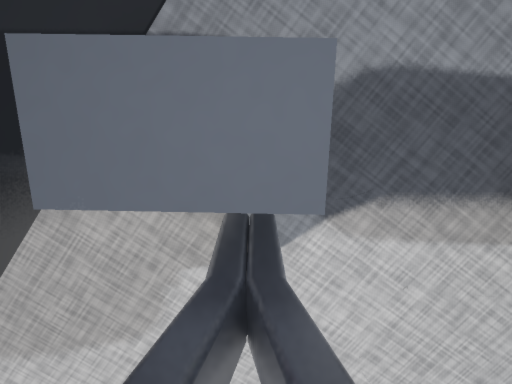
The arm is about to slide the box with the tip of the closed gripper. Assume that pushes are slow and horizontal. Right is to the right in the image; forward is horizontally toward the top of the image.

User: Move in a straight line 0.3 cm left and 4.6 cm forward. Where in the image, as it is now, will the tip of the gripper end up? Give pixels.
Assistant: (238, 95)

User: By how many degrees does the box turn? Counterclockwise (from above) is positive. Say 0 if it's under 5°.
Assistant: 36

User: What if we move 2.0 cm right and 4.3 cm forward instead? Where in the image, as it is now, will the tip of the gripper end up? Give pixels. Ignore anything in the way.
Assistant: (318, 106)

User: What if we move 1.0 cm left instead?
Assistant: (216, 244)

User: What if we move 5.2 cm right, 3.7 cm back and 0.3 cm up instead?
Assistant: (406, 349)
